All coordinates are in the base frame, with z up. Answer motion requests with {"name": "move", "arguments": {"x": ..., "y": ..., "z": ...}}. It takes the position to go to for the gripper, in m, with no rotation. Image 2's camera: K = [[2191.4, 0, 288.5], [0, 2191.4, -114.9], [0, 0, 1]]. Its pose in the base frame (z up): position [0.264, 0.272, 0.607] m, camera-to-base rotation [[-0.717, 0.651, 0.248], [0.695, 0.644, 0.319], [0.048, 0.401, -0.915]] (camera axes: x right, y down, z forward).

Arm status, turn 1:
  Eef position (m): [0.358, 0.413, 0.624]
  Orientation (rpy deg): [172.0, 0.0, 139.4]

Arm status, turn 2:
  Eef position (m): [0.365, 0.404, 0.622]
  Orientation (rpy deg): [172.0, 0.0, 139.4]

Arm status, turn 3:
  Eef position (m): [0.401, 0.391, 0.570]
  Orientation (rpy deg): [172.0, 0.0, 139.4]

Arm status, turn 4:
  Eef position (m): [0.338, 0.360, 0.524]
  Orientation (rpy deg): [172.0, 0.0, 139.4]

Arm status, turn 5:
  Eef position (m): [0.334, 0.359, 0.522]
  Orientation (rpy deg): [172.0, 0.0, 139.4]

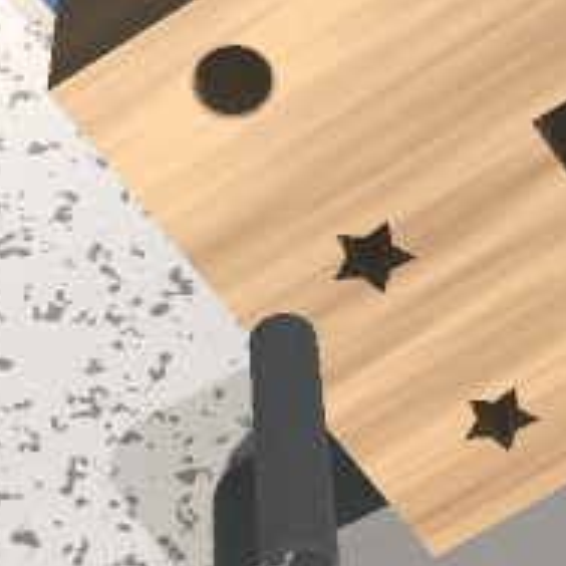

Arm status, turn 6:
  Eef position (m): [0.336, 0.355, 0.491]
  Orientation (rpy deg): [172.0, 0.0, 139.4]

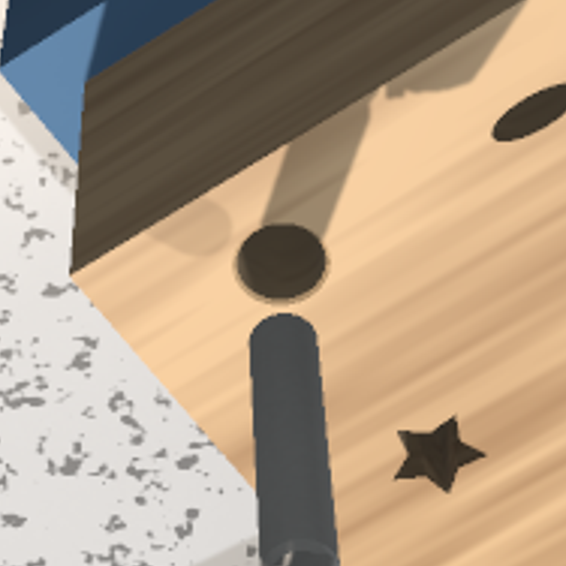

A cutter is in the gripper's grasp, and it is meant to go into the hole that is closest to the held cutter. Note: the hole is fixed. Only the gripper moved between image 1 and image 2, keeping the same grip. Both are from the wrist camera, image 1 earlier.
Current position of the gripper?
[0.336, 0.355, 0.491]
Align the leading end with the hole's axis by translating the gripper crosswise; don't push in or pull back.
{"name": "move", "arguments": {"x": 0.335, "y": 0.355, "z": 0.491}}
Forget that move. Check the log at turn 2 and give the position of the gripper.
[0.365, 0.404, 0.622]
